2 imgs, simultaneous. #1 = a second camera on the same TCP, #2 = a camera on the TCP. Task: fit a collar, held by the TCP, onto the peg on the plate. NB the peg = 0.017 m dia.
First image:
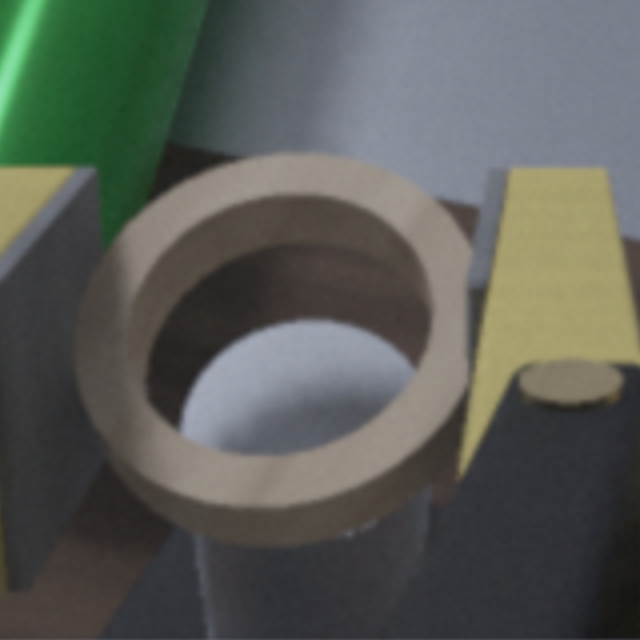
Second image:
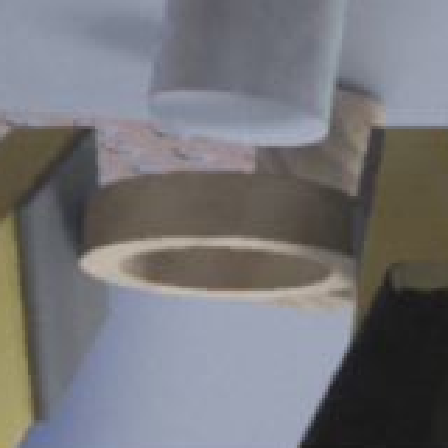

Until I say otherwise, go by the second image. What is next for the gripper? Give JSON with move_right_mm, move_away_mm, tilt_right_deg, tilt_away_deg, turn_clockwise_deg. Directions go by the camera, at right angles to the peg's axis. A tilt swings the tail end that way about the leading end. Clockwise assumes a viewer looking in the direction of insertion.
{"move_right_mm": -0.7, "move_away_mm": 0.4, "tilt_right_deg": -6, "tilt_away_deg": 3, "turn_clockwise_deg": 0}
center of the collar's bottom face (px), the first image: [293, 364]
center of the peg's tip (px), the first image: [308, 427]
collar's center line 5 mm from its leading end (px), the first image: [282, 324]
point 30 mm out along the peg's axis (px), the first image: [298, 161]
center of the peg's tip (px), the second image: [237, 119]
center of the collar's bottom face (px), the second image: [230, 208]
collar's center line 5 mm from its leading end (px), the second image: [227, 262]
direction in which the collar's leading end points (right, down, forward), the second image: [0.00, -0.93, 0.36]
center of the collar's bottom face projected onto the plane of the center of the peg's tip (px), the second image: [245, 119]
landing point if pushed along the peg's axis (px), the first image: [296, 430]
